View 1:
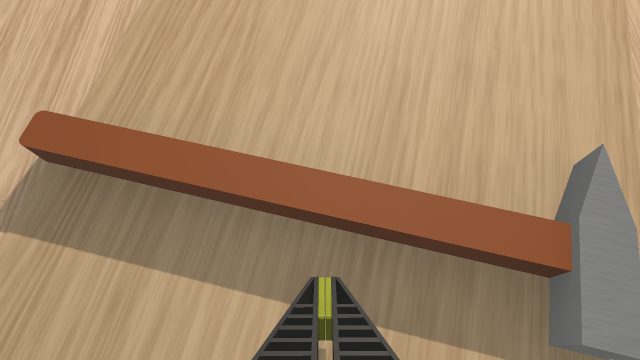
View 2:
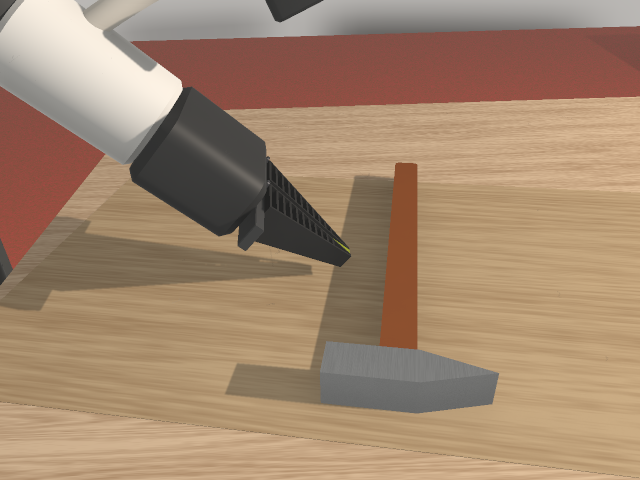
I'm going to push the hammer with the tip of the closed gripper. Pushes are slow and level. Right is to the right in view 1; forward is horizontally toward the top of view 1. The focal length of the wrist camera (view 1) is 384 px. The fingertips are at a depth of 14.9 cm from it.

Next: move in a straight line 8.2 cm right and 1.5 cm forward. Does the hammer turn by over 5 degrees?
Yes
